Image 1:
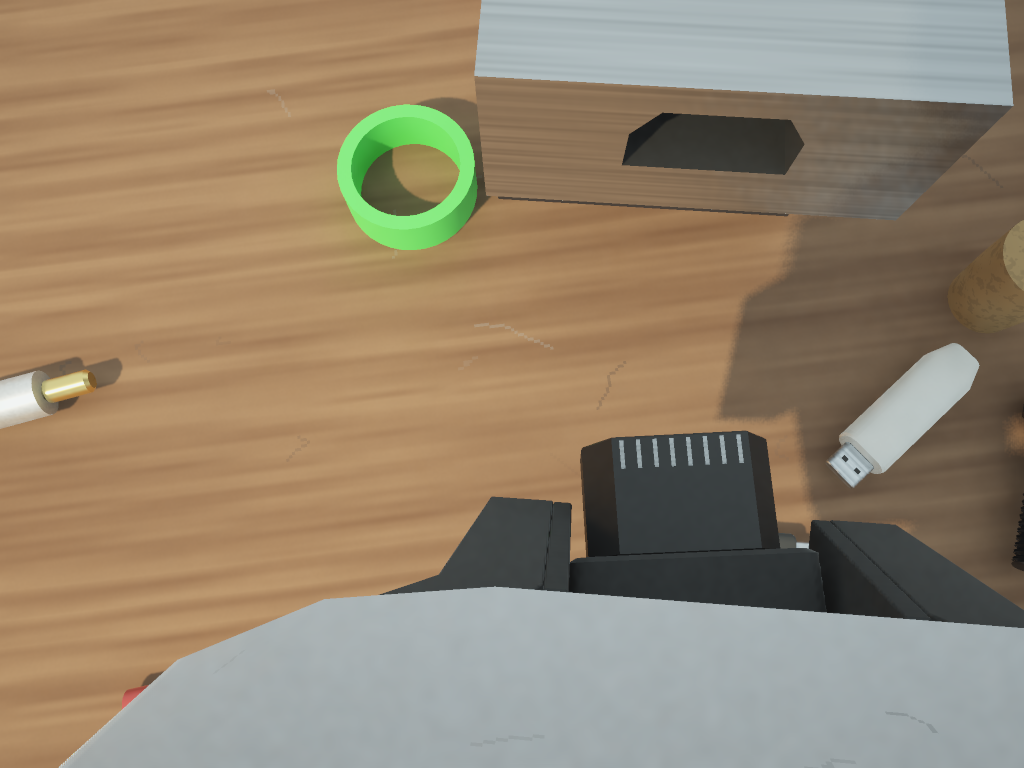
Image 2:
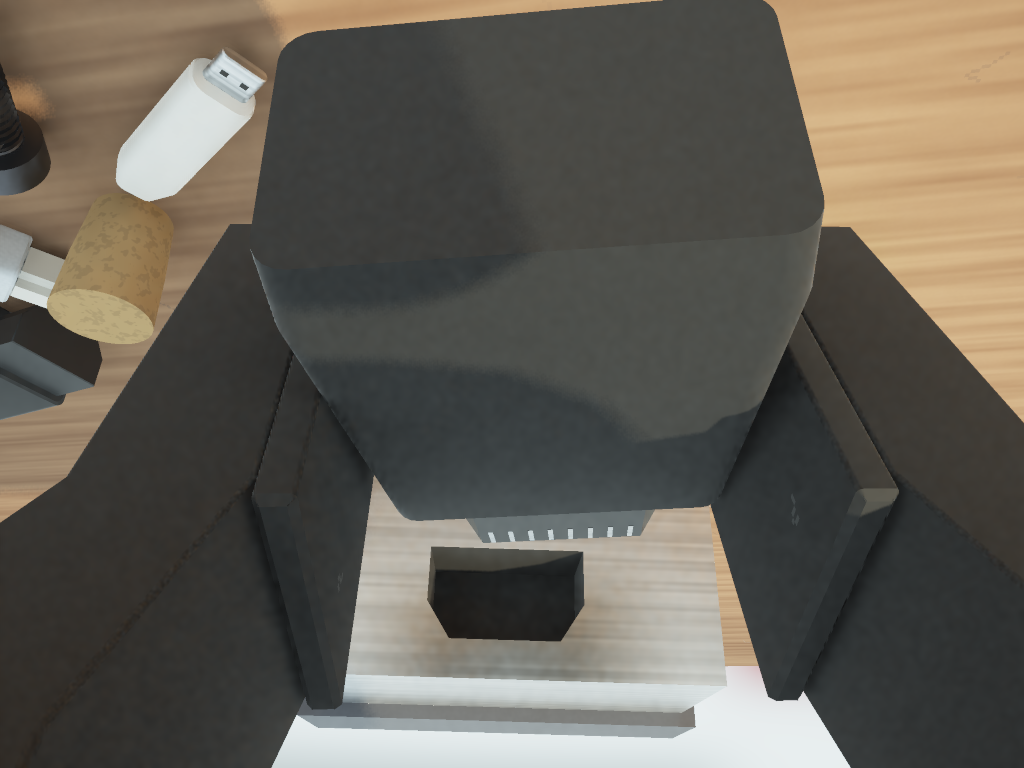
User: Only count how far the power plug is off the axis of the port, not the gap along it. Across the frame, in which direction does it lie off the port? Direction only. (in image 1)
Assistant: left
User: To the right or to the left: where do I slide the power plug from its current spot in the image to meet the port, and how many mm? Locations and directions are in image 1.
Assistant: To the right, 4.7 mm
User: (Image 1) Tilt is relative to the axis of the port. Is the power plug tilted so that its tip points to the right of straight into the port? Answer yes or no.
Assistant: no
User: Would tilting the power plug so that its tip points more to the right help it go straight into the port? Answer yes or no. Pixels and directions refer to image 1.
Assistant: yes
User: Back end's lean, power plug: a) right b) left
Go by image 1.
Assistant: a
